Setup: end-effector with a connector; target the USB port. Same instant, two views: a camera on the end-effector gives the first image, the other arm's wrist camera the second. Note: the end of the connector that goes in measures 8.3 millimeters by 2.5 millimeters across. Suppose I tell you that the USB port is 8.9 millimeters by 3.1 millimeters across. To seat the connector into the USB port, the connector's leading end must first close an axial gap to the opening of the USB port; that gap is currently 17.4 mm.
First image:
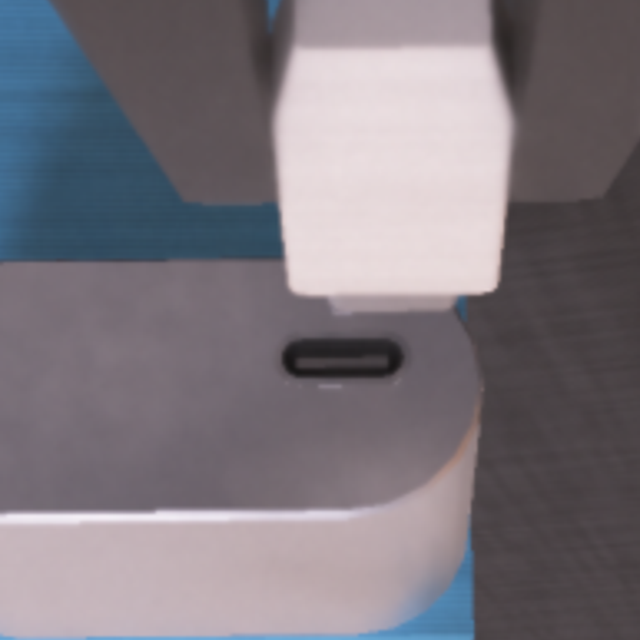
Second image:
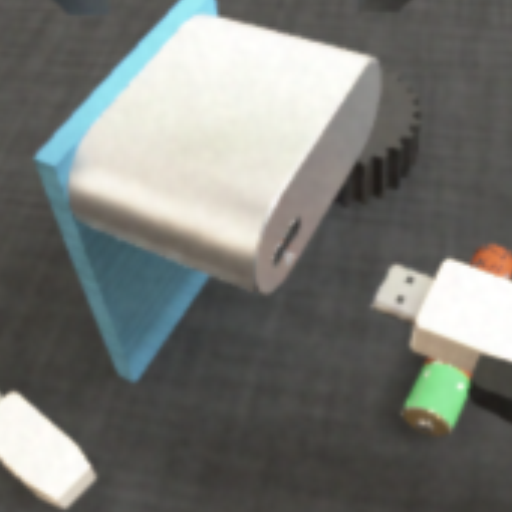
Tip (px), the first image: (393, 295)
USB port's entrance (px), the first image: (342, 358)
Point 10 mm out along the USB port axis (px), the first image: (338, 302)
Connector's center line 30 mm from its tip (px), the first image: (392, 22)
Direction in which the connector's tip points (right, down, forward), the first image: [-0.01, 0.38, 0.93]
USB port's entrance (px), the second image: (287, 241)
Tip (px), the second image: (382, 286)
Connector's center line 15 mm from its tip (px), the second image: (479, 323)
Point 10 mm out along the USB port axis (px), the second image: (346, 262)
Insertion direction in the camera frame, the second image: [-0.87, -0.27, 0.41]
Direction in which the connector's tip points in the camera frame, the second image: [-0.88, -0.31, 0.37]
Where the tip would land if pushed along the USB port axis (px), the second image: (275, 247)
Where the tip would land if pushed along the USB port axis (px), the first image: (394, 393)
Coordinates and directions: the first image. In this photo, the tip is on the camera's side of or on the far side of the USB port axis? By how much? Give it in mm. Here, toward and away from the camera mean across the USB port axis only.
Camera's side, 3 mm
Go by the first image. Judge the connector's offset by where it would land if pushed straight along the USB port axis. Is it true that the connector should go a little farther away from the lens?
Yes
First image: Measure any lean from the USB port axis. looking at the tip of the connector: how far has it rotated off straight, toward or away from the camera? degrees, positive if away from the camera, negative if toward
-3°
